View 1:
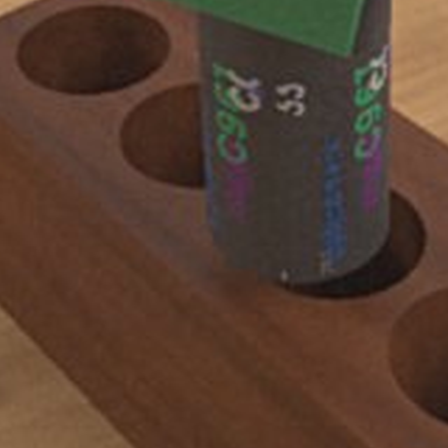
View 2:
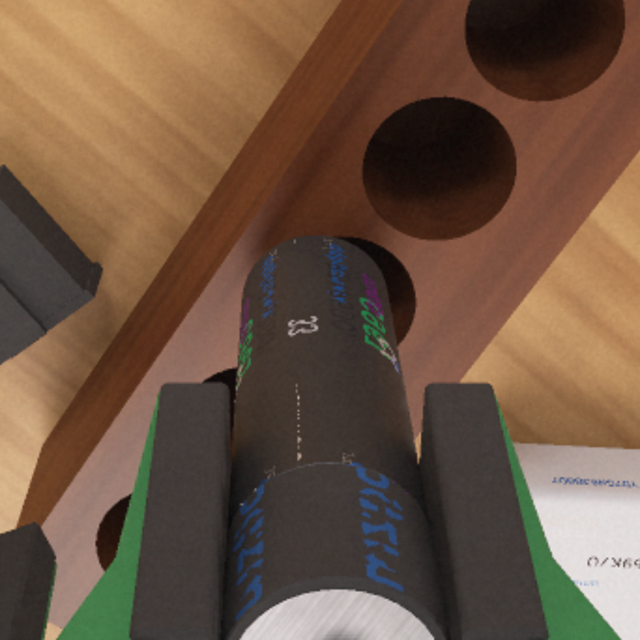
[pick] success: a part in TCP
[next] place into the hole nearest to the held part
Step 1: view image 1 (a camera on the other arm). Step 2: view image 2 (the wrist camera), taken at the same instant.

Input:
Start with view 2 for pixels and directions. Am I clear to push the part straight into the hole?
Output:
Not yet. Move the part 3.8 mm to the right and 3.4 mm away from the viewer. Then push it straight in.
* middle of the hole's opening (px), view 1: (333, 233)
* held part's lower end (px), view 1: (298, 221)
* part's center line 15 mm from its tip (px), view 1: (295, 118)
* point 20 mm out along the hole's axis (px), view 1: (331, 99)
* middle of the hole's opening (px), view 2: (341, 304)
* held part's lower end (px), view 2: (314, 300)
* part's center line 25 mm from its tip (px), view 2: (320, 396)
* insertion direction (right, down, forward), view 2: [0.00, -0.30, 0.95]
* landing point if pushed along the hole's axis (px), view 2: (314, 285)
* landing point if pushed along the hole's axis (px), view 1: (298, 251)
